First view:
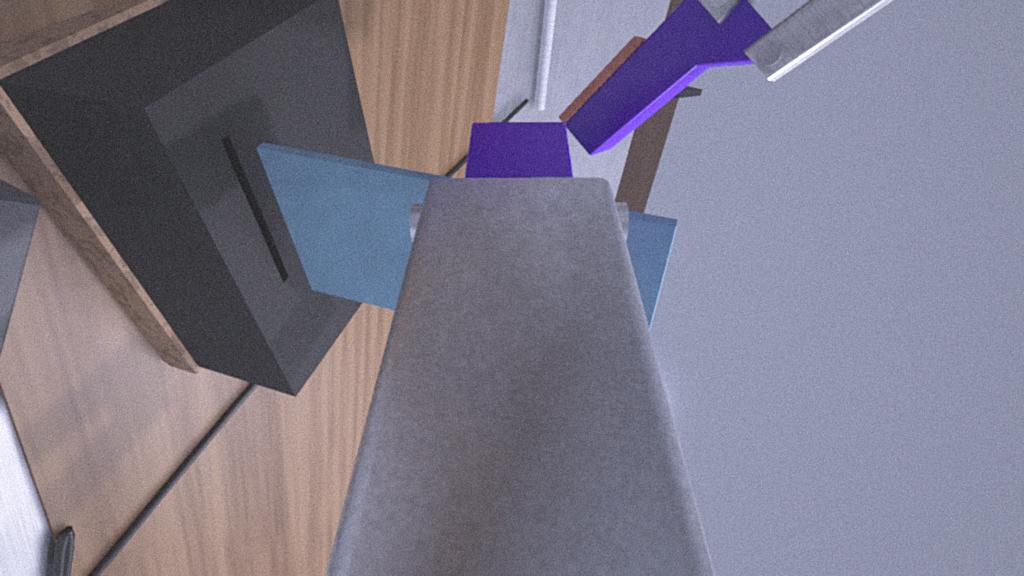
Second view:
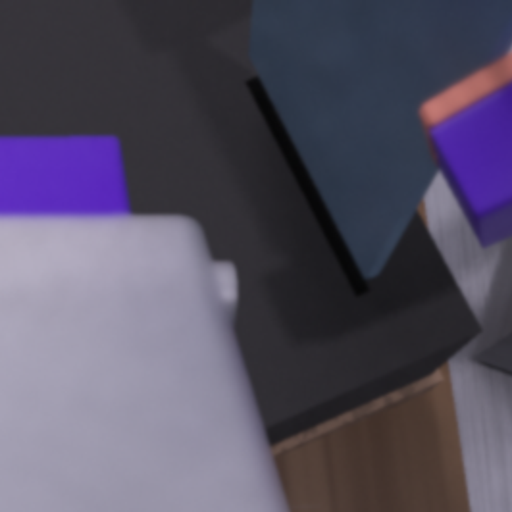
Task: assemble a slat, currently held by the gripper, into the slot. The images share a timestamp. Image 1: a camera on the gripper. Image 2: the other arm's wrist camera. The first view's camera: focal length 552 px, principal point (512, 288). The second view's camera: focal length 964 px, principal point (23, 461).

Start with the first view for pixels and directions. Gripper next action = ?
It's lined up and straight, so push it straight in.
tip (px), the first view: (289, 224)
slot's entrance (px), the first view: (259, 216)
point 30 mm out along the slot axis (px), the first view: (369, 242)
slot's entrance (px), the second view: (306, 183)
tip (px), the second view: (311, 162)
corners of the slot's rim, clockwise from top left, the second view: (244, 81), (258, 75), (370, 291), (356, 297)
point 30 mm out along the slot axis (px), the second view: (329, 99)
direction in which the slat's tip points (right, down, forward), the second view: [0.18, 0.11, 0.98]
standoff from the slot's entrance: 8.6 mm
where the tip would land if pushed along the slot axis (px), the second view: (306, 183)
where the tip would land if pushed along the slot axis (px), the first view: (259, 217)
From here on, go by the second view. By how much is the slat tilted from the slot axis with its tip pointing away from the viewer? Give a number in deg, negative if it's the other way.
0.3
